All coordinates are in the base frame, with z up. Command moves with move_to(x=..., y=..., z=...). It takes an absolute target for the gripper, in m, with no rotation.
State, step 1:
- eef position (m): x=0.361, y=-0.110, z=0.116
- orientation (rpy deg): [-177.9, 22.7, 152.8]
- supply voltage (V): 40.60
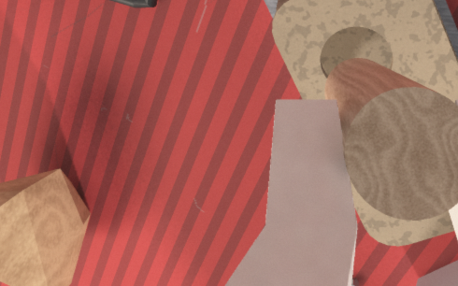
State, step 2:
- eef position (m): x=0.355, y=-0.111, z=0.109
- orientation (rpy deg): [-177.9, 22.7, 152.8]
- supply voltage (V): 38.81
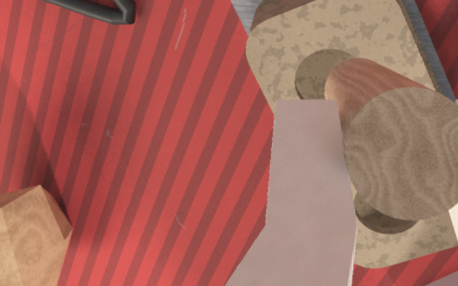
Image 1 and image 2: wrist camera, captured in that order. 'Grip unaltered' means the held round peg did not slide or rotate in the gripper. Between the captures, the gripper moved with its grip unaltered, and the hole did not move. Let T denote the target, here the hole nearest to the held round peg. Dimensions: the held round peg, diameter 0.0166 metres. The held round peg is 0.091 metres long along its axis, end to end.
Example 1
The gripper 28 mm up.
move_to(x=0.355, y=-0.111, z=0.137)
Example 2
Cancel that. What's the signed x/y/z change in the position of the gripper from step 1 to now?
x=-0.006, y=-0.001, z=-0.007
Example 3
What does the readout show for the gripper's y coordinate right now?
-0.111 m
